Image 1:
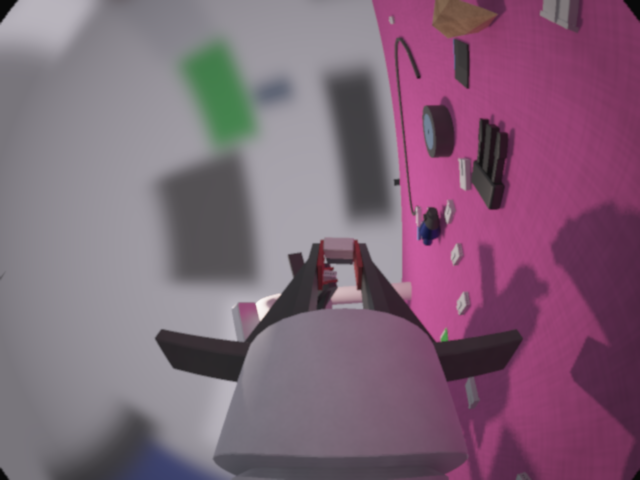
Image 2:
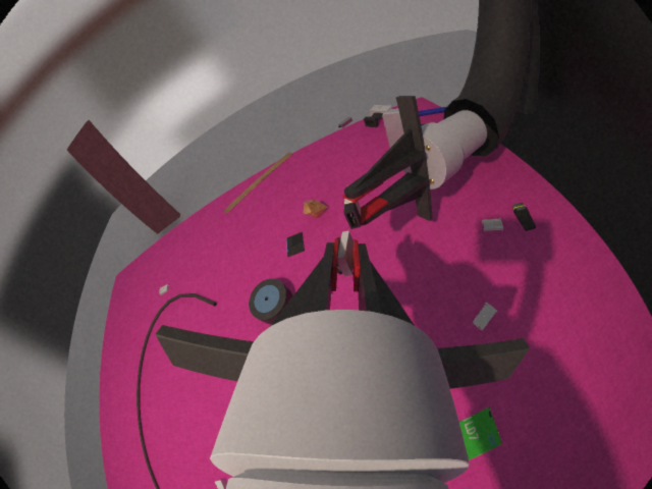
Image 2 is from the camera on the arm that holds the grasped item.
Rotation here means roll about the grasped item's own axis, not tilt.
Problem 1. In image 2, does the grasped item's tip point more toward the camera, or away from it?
away
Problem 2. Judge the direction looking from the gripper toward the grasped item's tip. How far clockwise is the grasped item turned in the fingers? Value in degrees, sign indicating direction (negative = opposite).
-21
